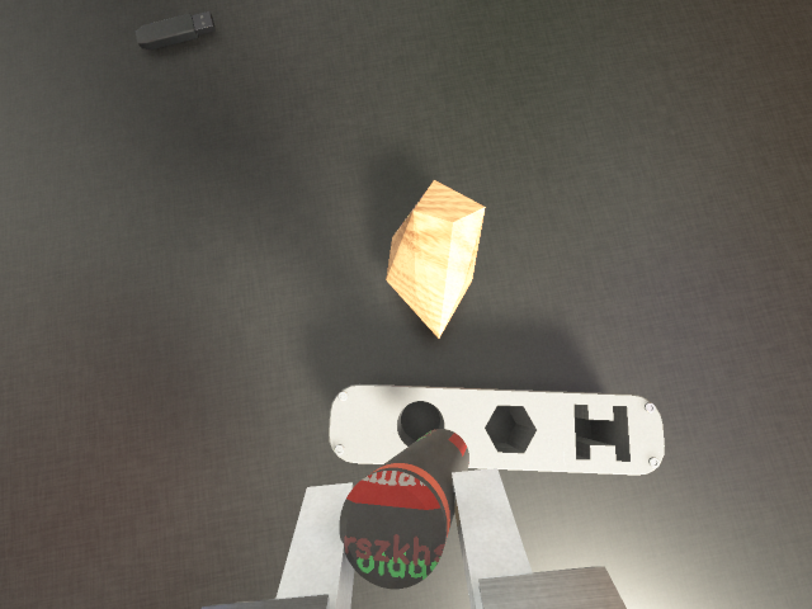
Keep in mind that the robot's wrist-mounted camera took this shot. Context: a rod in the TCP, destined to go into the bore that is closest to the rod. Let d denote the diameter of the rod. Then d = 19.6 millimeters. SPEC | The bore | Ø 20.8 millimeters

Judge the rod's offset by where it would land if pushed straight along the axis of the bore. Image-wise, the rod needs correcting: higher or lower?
Higher
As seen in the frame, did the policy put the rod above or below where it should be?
Below
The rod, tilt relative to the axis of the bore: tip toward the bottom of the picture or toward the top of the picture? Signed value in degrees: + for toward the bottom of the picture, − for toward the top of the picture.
-1
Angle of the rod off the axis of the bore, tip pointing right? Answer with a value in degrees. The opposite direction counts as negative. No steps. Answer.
10
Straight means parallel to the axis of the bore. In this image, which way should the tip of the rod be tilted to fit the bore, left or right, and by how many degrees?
Left, 10 degrees
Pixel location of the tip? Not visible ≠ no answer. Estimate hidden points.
[442, 456]
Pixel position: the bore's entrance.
[420, 425]
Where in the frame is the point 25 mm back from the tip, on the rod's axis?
[433, 468]
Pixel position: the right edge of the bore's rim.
[444, 425]
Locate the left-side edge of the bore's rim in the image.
[396, 425]
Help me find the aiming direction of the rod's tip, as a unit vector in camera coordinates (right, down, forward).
[0.19, 0.19, 0.96]
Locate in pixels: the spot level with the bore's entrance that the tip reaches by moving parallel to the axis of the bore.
[439, 446]
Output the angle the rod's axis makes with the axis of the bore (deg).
10
